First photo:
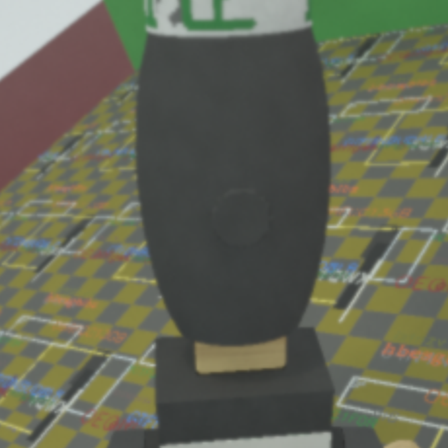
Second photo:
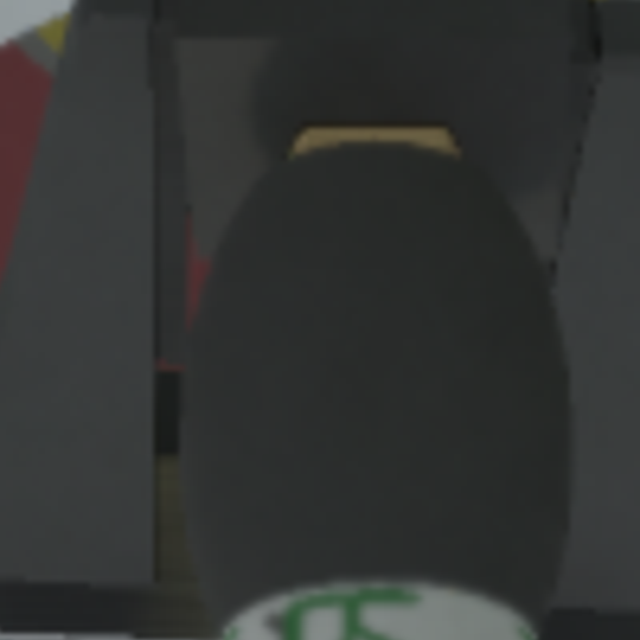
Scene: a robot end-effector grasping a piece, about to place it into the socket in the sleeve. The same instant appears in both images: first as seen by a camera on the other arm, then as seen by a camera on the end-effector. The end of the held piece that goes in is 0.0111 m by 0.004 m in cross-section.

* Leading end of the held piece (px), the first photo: [240, 361]
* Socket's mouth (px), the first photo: [240, 362]
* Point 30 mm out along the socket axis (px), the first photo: [232, 109]
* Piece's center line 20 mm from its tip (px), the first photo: [235, 207]
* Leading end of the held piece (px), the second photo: [374, 156]
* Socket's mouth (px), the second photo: [374, 154]
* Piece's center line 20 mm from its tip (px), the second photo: [376, 400]
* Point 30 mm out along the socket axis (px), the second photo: [377, 538]
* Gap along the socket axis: 0.01 cm
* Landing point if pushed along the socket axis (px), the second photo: [374, 154]
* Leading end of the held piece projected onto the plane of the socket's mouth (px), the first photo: [240, 362]
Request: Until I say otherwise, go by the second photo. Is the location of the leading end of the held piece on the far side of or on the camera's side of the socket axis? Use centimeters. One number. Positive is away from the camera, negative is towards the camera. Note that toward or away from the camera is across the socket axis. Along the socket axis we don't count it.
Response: 0.00
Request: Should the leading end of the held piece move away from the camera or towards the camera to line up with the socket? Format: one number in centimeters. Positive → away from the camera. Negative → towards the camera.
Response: 0.00
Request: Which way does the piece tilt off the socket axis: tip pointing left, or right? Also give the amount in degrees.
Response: 0°
